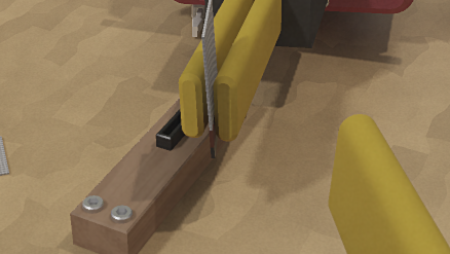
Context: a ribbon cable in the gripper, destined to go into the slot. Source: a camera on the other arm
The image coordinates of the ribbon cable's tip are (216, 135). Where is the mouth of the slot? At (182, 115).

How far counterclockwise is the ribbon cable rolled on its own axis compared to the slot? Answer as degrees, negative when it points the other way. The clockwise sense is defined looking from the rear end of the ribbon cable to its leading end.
20.1
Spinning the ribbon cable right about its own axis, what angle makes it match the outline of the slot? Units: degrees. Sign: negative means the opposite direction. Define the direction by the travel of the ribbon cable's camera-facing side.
-20.1
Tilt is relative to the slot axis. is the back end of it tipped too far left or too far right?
left
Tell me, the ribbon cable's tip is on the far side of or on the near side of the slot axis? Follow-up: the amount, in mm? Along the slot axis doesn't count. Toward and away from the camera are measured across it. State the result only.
24.0 mm to the near side
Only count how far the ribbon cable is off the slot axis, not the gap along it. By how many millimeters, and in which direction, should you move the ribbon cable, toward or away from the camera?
24.0 mm away from the camera
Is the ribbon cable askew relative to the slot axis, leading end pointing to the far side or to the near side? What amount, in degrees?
1.2° to the far side
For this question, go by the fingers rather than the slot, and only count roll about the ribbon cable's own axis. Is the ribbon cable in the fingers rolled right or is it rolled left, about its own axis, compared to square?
right
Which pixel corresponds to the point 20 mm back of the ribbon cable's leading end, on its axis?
(211, 78)
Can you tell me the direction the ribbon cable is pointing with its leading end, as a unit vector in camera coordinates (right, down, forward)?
[0.13, 0.77, 0.63]
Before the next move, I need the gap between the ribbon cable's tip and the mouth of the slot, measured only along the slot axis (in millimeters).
8.9
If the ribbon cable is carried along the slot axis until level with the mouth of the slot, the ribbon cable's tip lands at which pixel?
(215, 158)
